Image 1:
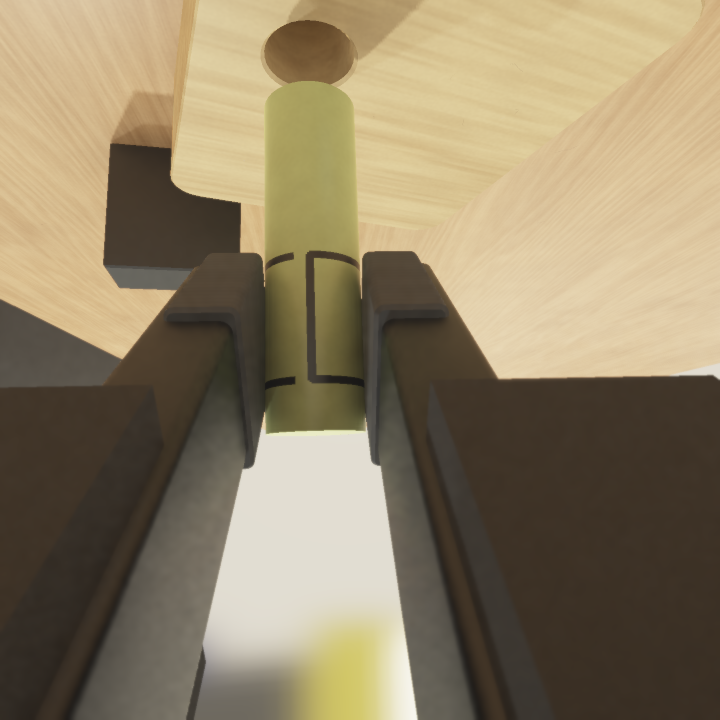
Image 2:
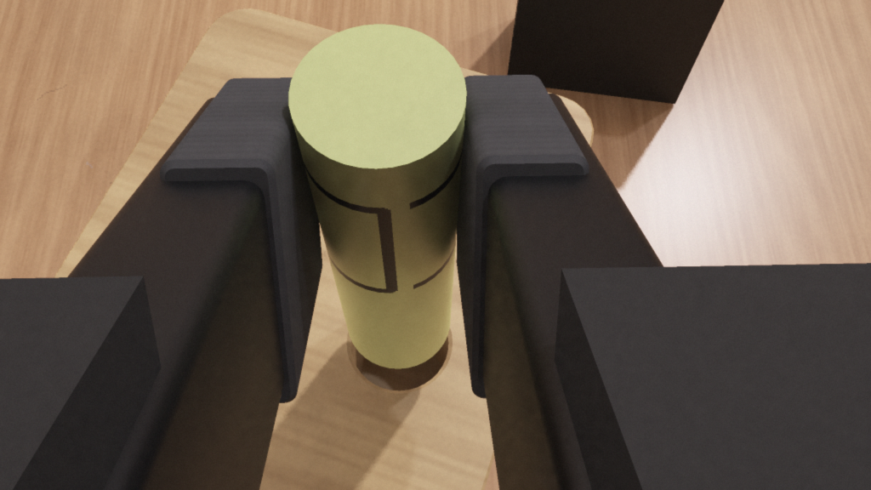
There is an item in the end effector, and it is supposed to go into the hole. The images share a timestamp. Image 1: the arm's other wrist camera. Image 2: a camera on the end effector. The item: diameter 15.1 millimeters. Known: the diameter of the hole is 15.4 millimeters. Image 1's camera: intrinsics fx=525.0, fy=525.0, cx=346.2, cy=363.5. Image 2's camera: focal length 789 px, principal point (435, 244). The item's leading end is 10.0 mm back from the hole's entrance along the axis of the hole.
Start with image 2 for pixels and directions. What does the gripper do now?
It's lined up and straight, so push it straight in.
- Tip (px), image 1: (309, 112)
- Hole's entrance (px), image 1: (309, 59)
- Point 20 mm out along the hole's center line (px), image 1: (311, 167)
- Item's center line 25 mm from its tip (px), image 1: (312, 253)
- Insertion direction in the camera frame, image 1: [-0.03, -0.98, 0.18]
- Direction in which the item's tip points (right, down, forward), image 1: [-0.03, -0.98, 0.18]
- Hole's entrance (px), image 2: (399, 341)
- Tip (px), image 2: (398, 318)
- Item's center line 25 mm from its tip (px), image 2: (391, 242)
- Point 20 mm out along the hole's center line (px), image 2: (395, 292)
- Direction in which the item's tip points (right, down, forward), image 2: [-0.01, 0.44, 0.90]
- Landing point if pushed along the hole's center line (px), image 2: (400, 341)
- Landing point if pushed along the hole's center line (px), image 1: (308, 59)
